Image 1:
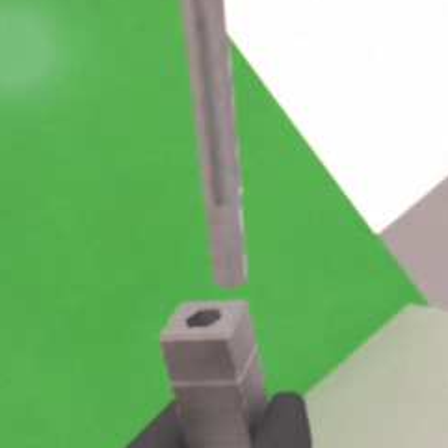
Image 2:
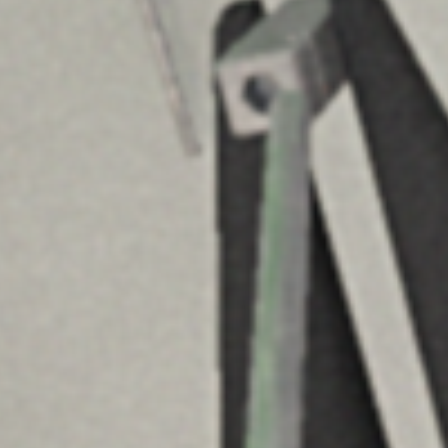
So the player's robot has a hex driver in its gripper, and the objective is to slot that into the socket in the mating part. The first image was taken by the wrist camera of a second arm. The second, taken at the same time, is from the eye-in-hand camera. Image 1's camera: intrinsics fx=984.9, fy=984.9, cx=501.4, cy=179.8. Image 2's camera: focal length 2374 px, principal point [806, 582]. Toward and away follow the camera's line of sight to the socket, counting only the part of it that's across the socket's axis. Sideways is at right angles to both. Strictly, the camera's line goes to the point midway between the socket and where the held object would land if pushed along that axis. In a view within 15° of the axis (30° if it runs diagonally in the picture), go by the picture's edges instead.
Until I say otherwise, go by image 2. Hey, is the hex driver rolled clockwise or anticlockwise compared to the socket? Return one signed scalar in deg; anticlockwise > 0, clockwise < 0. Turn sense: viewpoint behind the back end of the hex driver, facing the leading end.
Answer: -18
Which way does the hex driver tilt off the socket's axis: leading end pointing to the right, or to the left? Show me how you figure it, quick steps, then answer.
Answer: Leading end at [291, 105]
30 mm back along its center line: [281, 295]
If it were straight, that would be at [180, 225]
The difference has a component of 88.4 px to the right
At about 14.31 px/mm, that's 88.4 / 14.31 = 6.2 mm
Its back end leans asin(6.2 / 30) = 12° that way, so its leading end points to the left
So: Left
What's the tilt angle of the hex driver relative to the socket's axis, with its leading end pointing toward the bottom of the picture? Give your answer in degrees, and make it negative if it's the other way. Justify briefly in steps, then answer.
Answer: Leading end at [291, 105]
30 mm back along its center line: [281, 295]
If it were straight, that would be at [180, 225]
The difference has a component of 74.1 px toward the bottom of the picture
At about 13.93 px/mm, that's 74.1 / 13.93 = 5.3 mm
Its back end leans asin(5.3 / 30) = 10° that way, so its leading end points toward the top of the picture
So: -10
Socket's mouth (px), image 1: [203, 317]
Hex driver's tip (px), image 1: [230, 278]
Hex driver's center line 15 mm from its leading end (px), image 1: [217, 147]
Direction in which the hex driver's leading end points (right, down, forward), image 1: [-0.10, 0.79, 0.61]
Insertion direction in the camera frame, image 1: [0.07, 0.90, 0.42]
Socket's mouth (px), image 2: [262, 94]
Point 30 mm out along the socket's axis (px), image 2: [150, 210]
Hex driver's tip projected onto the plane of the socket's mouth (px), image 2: [304, 90]
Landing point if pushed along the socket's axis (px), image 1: [238, 316]
